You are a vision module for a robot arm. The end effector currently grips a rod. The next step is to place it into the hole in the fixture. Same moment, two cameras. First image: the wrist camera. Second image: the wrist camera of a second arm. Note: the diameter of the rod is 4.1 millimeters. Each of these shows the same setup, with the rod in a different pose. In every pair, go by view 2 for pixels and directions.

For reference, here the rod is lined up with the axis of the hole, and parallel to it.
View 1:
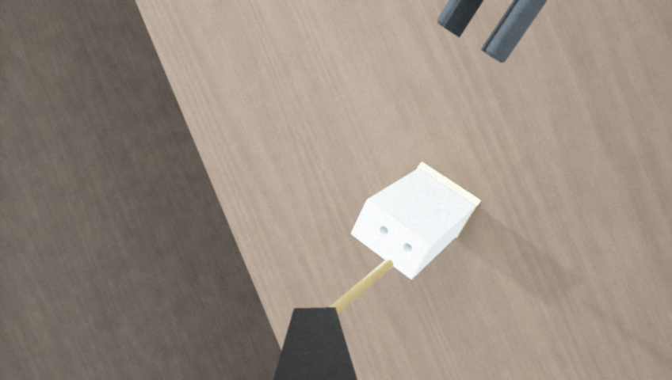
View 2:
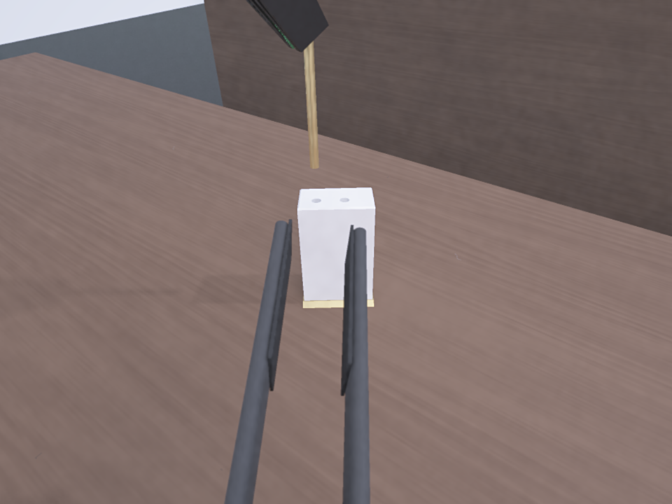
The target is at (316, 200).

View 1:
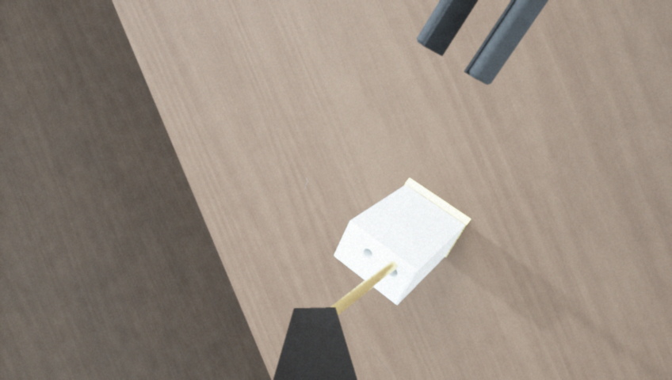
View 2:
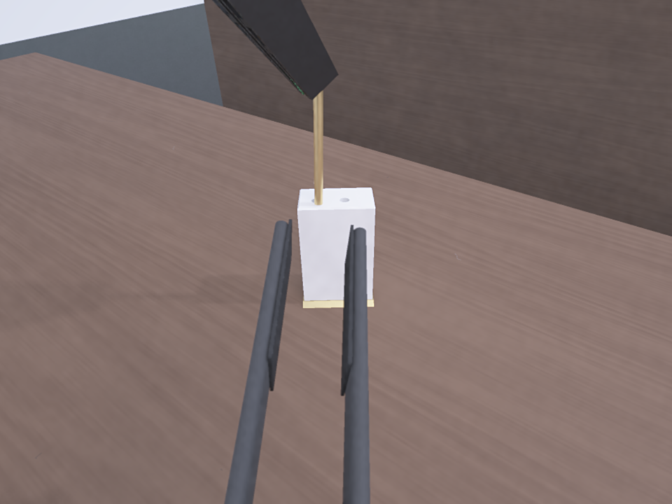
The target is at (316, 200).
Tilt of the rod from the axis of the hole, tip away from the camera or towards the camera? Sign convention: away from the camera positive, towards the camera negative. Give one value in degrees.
-1
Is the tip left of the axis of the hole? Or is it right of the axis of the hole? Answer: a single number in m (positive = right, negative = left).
0.0010
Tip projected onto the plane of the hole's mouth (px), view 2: (318, 204)

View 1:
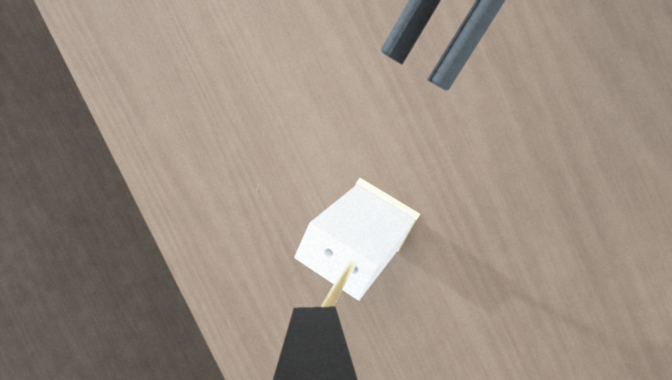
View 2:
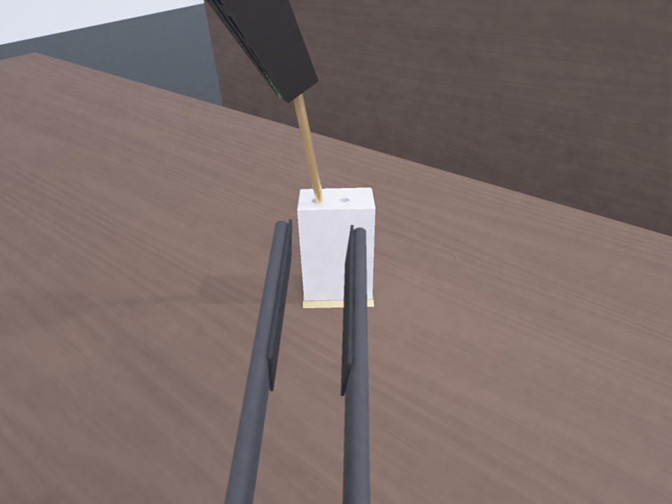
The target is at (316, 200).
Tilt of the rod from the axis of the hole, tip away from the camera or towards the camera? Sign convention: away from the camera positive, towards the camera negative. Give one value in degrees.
7
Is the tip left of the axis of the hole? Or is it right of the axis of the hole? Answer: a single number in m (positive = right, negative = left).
0.0016
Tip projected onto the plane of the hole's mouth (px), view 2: (319, 203)

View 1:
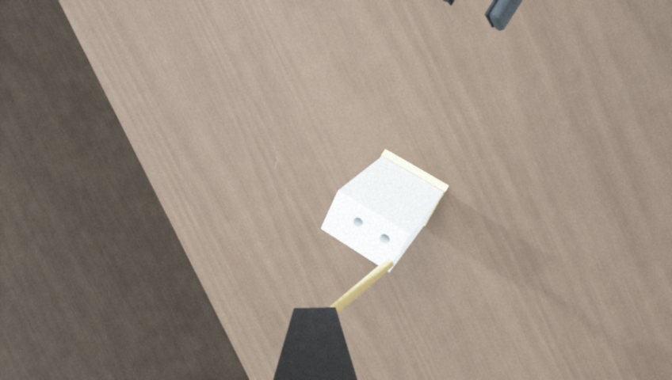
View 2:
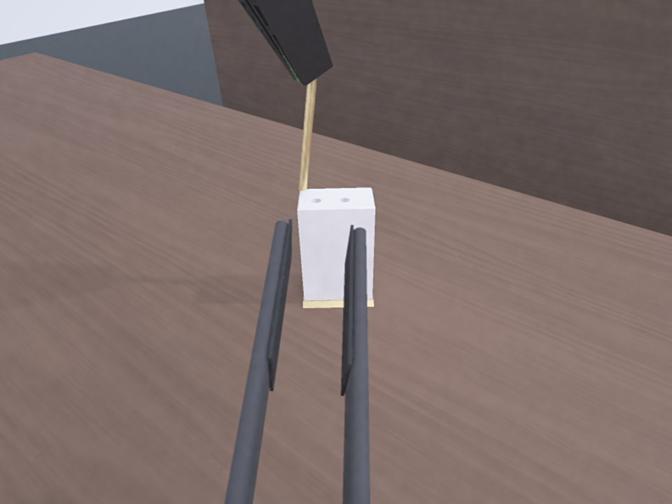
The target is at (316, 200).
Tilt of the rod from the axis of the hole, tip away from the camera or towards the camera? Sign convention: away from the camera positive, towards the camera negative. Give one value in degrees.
-3
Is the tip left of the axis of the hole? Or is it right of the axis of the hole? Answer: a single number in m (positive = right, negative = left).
-0.0065
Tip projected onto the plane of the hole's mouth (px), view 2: (302, 193)
